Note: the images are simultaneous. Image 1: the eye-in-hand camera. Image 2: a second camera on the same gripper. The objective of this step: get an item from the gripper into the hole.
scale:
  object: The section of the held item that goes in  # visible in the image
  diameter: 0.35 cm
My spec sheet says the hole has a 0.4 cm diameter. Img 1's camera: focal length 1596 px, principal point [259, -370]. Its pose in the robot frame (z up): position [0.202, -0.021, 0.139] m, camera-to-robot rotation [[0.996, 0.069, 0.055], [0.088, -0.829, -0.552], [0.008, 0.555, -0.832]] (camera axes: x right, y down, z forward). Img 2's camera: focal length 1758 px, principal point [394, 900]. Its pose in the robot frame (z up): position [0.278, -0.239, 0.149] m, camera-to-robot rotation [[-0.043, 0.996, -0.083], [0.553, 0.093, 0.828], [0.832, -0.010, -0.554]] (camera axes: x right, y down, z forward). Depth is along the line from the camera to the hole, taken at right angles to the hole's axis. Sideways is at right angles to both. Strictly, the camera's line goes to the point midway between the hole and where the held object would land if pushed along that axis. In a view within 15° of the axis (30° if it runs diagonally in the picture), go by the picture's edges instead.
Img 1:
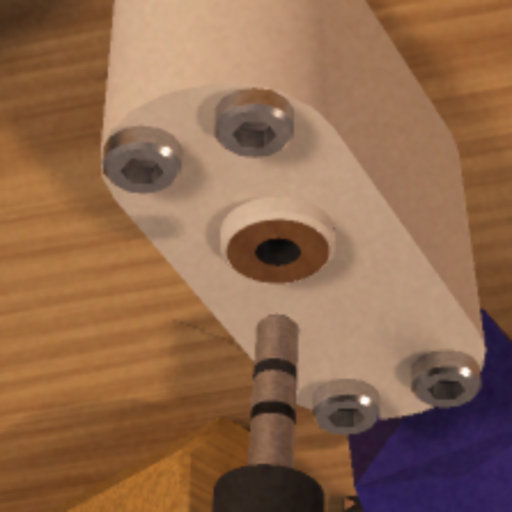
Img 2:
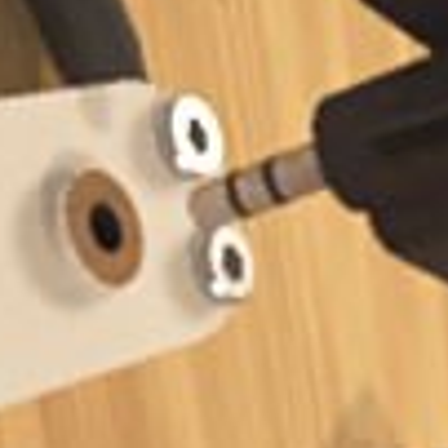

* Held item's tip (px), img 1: [278, 322]
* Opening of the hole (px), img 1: [277, 251]
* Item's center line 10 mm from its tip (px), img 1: [271, 442]
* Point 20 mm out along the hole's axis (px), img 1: [282, 482]
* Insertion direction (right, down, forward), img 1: [-0.01, -0.55, 0.83]
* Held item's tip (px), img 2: [197, 211]
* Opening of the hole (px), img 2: [105, 228]
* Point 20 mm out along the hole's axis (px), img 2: [310, 167]
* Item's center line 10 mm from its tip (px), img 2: [301, 171]
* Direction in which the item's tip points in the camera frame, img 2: [-0.83, 0.08, 0.55]
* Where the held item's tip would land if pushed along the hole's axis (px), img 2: [121, 233]
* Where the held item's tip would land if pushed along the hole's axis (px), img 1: [276, 239]

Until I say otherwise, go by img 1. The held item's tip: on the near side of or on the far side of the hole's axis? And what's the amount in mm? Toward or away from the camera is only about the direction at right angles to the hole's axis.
2 mm to the near side

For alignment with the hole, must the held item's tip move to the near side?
No

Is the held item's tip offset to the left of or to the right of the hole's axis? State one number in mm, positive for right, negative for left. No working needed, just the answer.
0

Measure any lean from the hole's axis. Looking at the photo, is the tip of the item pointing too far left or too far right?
It's pointing too far right.

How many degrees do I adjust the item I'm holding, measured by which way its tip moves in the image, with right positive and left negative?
-4°
